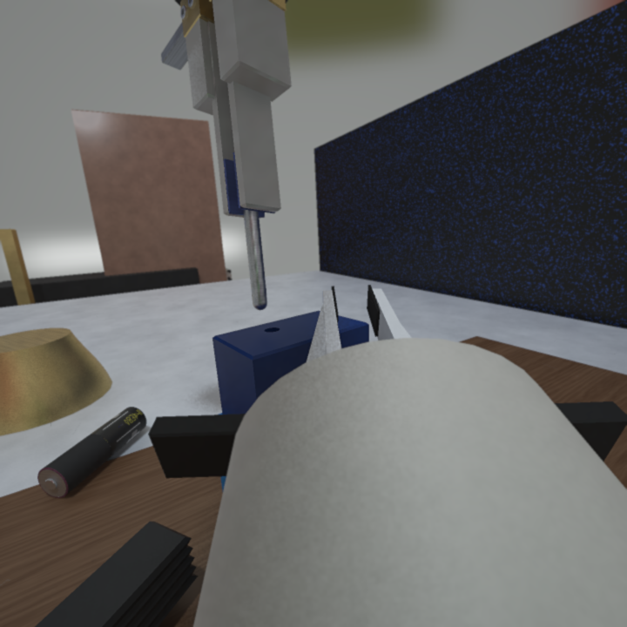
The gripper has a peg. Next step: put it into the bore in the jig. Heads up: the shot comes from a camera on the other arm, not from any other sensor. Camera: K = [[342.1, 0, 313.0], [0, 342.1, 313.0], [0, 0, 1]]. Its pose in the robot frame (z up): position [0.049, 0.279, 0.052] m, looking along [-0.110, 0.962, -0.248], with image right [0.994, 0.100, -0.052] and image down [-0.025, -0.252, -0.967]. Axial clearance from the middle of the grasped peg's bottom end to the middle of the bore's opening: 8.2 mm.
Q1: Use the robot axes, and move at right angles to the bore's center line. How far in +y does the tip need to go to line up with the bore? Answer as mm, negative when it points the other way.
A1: -6
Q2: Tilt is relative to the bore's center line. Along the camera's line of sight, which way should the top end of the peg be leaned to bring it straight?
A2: Toward the camera
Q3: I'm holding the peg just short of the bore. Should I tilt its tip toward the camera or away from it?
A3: Away from the camera.
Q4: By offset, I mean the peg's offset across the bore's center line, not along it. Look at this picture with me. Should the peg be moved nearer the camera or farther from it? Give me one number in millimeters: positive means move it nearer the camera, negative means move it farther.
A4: +7 mm
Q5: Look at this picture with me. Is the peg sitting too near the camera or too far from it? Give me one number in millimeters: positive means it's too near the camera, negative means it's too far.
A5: -7 mm
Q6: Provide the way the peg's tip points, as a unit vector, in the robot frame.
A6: [0.07, -0.21, -0.98]
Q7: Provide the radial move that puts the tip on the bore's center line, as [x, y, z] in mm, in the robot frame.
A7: [6.2, -6.0, 0.0]
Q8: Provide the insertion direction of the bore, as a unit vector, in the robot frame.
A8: [0.00, 0.00, -1.00]
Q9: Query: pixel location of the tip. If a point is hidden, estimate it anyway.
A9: (260, 310)
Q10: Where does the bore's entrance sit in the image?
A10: (272, 329)
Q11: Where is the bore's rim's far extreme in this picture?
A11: (271, 327)
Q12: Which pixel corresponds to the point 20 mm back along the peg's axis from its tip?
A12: (256, 268)
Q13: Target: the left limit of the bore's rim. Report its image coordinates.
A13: (264, 330)
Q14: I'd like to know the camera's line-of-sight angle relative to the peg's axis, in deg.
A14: 89°
